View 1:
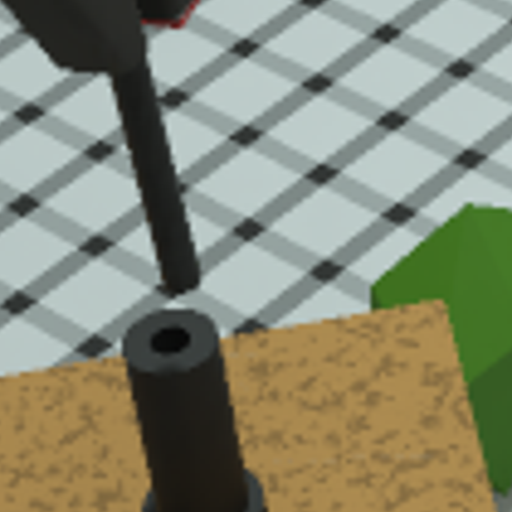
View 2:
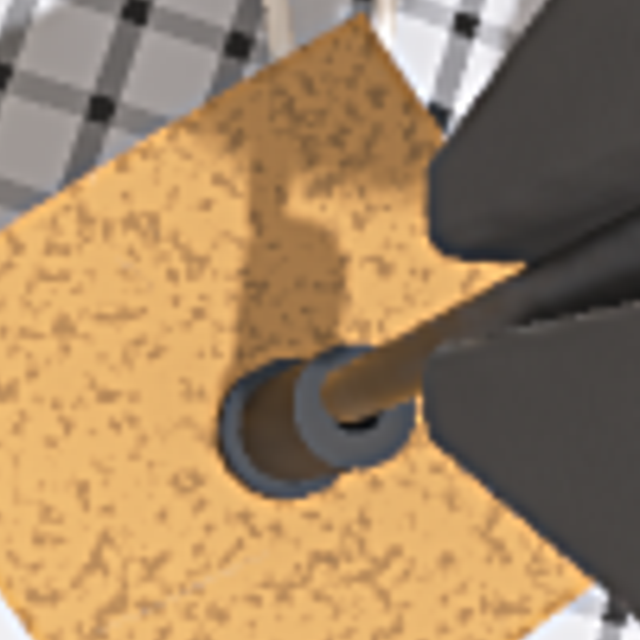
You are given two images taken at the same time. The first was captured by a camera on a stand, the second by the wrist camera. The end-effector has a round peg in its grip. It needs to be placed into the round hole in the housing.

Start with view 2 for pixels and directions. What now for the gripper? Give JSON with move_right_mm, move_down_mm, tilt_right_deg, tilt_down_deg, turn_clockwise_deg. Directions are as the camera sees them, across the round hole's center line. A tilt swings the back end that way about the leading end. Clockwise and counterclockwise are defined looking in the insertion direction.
{"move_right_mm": 3.8, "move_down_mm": -0.1, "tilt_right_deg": -1, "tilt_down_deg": 2, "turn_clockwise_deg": 0}
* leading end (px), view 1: (182, 280)
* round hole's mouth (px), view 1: (170, 340)
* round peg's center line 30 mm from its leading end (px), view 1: (137, 104)
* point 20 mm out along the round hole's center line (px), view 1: (146, 226)
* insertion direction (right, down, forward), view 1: [0.04, 0.74, 0.67]
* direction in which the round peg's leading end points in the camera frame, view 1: [0.08, 0.72, 0.69]
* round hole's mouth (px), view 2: (356, 405)
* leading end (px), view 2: (348, 394)
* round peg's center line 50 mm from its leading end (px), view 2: (570, 290)
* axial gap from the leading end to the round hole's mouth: 11.8 mm
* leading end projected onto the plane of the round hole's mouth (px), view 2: (318, 405)
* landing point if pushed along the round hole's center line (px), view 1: (196, 346)
